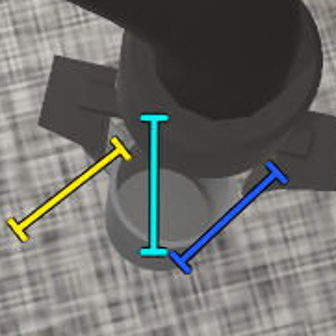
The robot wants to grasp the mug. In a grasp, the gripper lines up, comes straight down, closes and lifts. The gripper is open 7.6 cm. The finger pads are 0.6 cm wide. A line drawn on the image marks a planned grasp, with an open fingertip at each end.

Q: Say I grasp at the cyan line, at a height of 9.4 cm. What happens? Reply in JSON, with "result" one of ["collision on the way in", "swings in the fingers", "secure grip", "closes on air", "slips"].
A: {"result": "secure grip"}
